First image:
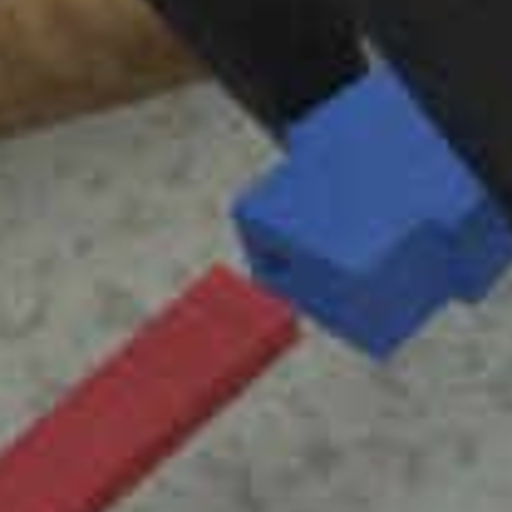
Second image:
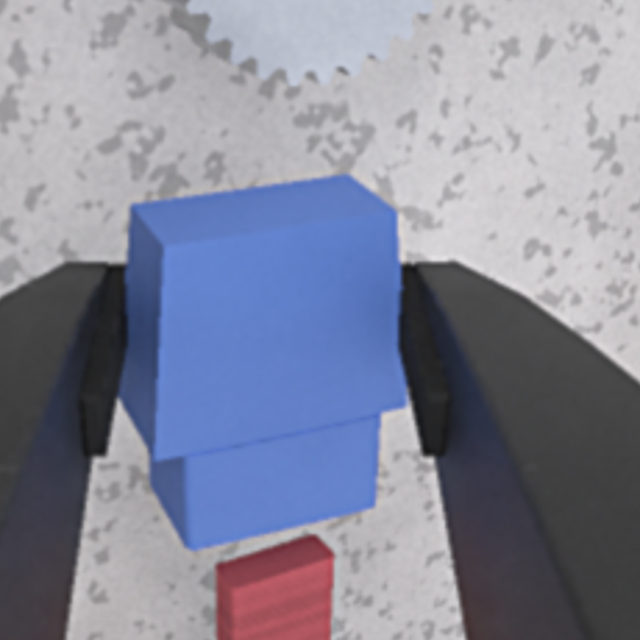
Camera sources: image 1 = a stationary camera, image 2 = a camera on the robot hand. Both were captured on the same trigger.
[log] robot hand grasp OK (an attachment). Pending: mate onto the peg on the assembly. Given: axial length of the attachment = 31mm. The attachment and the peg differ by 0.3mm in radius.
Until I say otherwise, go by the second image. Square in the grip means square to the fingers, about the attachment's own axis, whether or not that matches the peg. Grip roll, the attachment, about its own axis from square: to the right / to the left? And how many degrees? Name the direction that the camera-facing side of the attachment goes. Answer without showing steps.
right, 21°

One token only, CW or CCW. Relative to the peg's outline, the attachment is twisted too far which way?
CW

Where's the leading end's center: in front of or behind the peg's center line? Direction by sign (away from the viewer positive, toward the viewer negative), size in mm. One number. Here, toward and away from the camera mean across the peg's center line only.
3

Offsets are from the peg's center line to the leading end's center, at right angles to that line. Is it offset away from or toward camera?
Away

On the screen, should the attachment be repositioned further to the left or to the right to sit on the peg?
It should be repositioned further to the right.

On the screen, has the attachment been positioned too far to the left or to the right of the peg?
It has been positioned too far to the left.

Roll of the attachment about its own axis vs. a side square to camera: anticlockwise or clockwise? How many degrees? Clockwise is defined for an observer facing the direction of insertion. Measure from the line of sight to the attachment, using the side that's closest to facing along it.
anticlockwise, 22°
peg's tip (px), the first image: [260, 300]
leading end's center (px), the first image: [305, 285]
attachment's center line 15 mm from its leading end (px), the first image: [404, 197]
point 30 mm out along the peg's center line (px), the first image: [460, 124]
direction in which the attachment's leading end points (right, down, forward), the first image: [-0.68, 0.66, -0.32]
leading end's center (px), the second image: [261, 496]
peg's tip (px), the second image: [275, 560]
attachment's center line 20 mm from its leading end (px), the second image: [262, 319]
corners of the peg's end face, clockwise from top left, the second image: [212, 564], [314, 532], [337, 555], [232, 589]
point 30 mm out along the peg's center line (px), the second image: [278, 292]
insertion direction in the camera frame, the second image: [0.00, 0.95, 0.30]
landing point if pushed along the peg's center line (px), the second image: [261, 543]
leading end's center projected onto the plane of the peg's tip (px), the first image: [265, 320]
